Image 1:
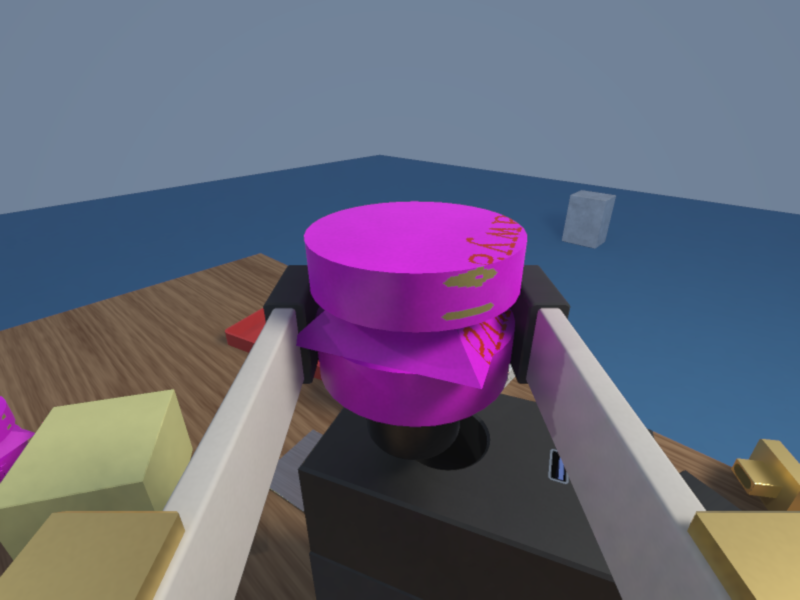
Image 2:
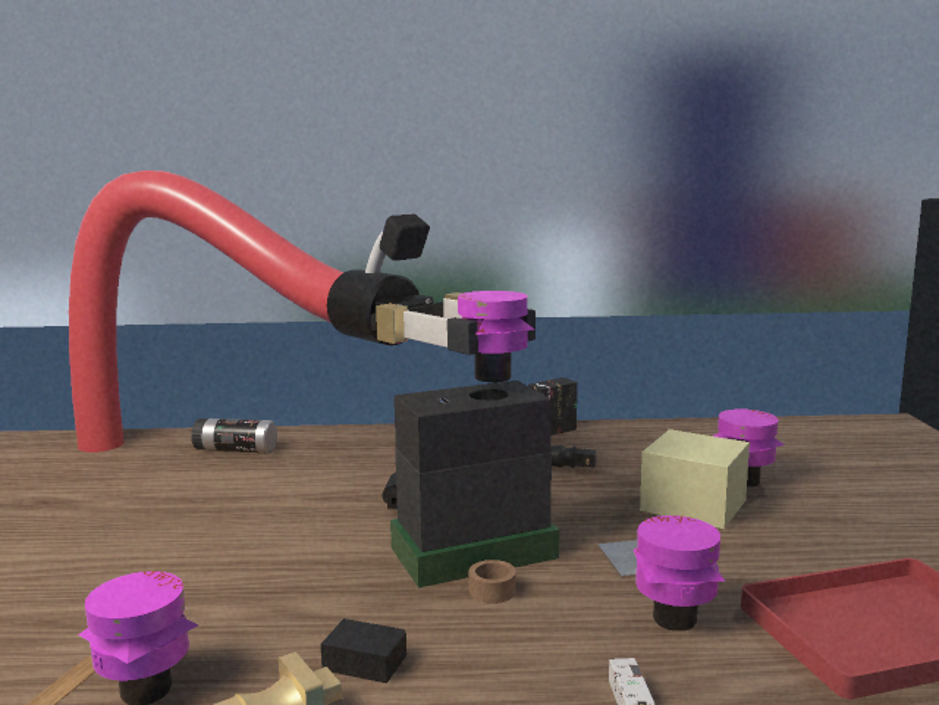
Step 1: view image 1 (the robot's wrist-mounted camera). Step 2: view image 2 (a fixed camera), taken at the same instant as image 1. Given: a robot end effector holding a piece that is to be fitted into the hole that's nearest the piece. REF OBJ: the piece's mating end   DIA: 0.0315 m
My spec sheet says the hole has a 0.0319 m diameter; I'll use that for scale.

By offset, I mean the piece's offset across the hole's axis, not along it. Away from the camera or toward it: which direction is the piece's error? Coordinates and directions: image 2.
Away from the camera.
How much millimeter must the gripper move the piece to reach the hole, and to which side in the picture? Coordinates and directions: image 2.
3.5 mm to the left
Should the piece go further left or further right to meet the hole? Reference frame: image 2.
left
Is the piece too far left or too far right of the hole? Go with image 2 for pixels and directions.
right
